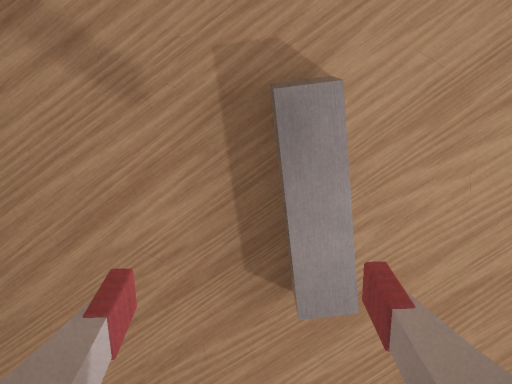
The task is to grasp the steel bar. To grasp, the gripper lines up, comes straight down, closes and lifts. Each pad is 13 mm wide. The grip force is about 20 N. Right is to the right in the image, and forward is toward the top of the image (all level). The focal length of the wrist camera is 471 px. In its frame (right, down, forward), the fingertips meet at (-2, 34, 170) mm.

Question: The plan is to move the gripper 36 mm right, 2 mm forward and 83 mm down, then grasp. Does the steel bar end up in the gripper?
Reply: Yes.

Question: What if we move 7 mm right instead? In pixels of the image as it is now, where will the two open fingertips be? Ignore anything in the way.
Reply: (155, 288) and (381, 282)

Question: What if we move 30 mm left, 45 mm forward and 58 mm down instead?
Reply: (88, 135) and (271, 131)

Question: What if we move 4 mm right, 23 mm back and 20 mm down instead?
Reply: (160, 313) and (356, 307)
